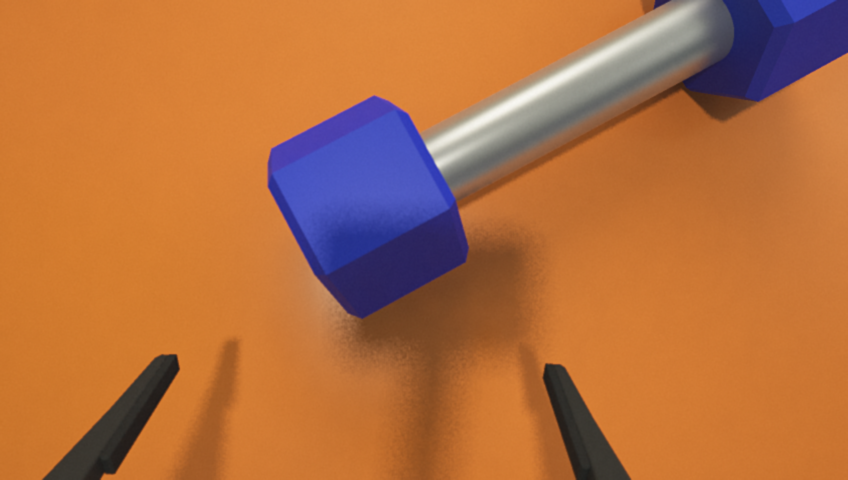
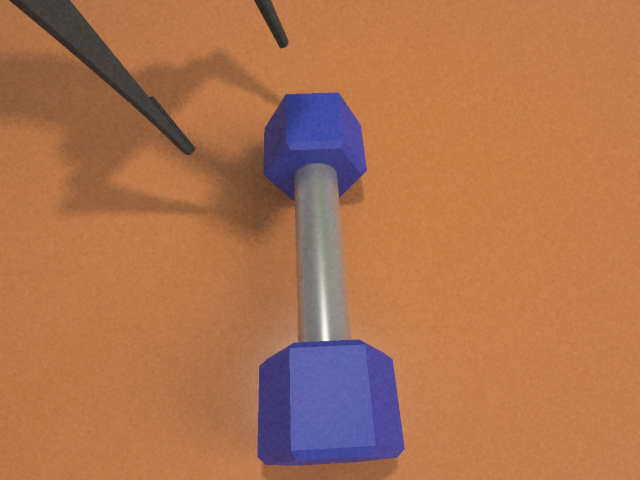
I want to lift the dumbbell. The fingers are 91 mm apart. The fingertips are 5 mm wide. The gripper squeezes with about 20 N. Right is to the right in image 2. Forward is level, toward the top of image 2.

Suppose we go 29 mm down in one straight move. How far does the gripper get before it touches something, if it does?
All the way
